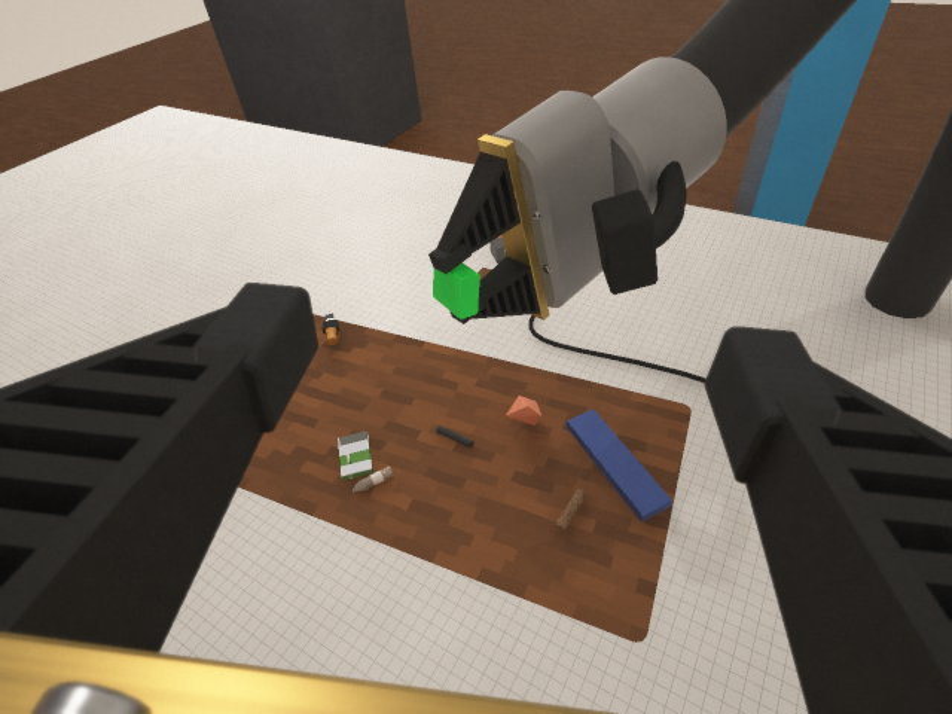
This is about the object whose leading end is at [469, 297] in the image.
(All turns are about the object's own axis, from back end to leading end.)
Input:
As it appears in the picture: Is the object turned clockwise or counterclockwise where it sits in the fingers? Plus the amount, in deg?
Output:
clockwise, 19 degrees
